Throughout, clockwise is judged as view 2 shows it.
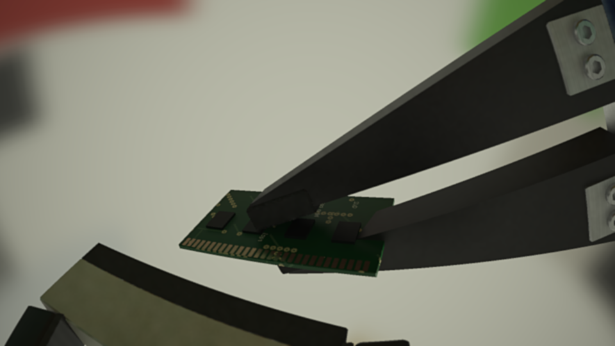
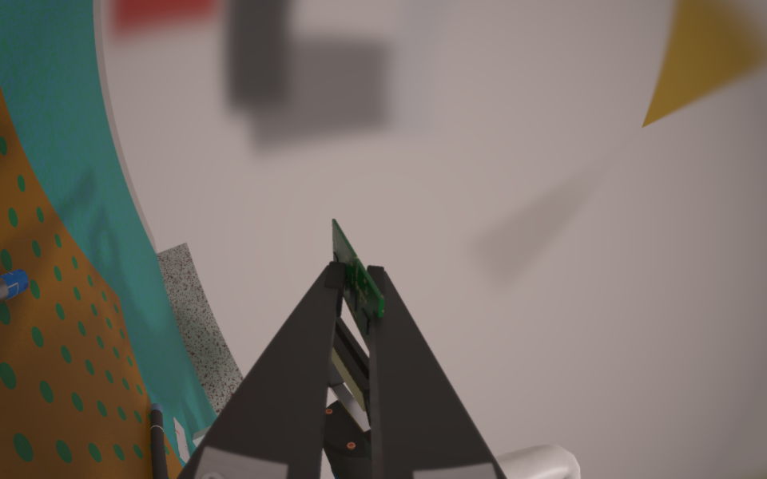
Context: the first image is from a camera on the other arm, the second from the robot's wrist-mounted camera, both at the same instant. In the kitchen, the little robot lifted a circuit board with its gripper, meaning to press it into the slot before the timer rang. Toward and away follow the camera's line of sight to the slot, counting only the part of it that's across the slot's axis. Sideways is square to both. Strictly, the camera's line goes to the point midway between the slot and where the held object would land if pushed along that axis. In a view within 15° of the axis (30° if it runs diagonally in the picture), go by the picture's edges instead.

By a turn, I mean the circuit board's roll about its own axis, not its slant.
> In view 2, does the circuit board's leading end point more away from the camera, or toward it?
away

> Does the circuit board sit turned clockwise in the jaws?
no
